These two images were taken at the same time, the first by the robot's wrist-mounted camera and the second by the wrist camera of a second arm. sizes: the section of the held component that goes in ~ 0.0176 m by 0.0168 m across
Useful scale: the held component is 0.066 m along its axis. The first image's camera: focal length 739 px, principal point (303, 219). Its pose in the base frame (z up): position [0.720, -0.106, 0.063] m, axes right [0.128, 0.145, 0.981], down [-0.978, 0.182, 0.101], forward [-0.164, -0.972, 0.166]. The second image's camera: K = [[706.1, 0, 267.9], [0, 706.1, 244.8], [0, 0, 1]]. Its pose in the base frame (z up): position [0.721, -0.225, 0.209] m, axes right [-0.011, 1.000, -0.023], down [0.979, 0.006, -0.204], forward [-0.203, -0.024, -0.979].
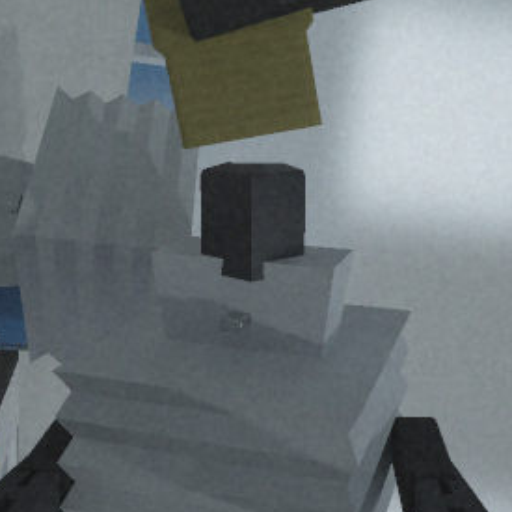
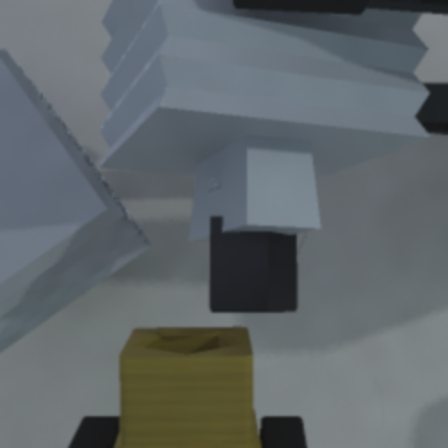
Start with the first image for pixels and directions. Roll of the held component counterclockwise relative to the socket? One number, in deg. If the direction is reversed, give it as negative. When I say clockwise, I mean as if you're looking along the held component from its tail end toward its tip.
+19

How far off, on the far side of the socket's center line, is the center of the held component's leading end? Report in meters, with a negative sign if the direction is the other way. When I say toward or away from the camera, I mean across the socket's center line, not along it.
-0.0114

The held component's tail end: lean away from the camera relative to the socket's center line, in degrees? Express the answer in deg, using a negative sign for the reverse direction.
0
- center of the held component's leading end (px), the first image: (253, 167)
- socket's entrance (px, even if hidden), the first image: (253, 131)
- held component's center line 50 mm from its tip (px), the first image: (253, 437)
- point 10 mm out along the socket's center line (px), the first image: (263, 184)
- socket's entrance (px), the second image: (188, 340)
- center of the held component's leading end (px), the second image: (249, 312)
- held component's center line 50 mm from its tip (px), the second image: (248, 56)
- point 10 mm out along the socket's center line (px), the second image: (188, 288)
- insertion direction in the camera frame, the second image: [0.00, 1.00, 0.10]
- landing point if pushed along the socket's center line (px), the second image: (249, 339)
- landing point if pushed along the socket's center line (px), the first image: (248, 138)
